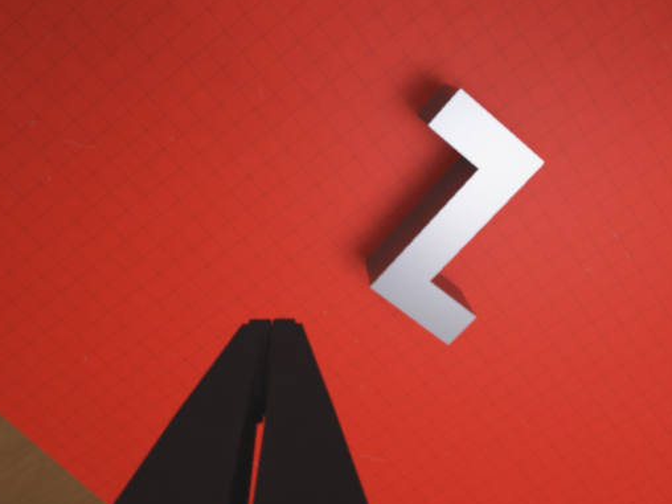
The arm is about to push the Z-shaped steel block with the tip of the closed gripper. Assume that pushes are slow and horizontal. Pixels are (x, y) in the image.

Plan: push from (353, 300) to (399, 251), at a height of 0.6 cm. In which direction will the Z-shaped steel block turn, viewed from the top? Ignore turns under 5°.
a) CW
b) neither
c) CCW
b
